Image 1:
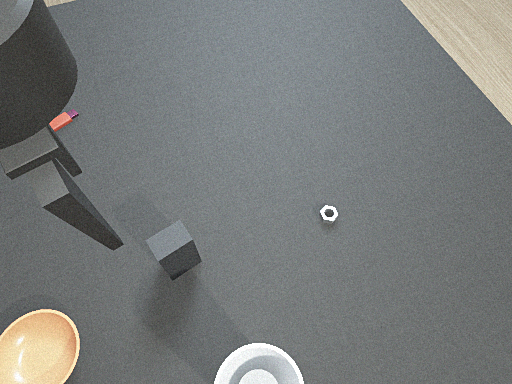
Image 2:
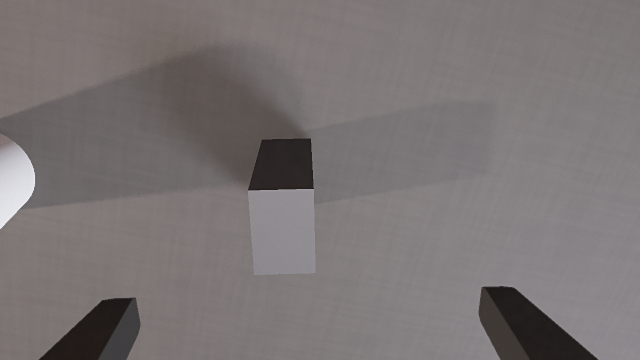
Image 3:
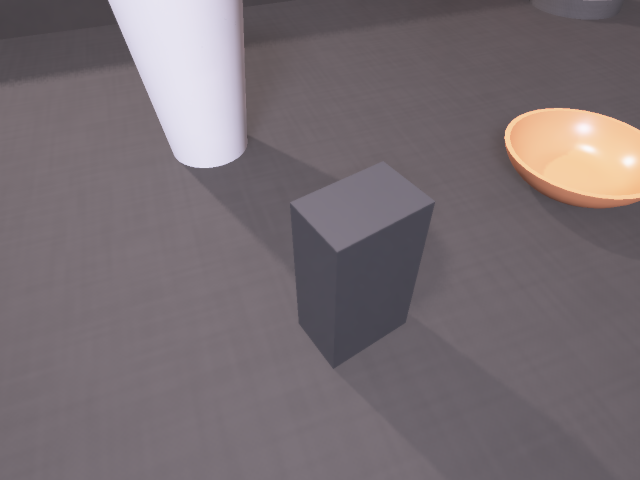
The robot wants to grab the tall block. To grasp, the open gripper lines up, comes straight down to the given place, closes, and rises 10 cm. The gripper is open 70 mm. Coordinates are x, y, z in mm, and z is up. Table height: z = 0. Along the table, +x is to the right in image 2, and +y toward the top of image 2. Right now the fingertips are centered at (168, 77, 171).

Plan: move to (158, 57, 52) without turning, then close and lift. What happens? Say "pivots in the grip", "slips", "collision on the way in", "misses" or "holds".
holds
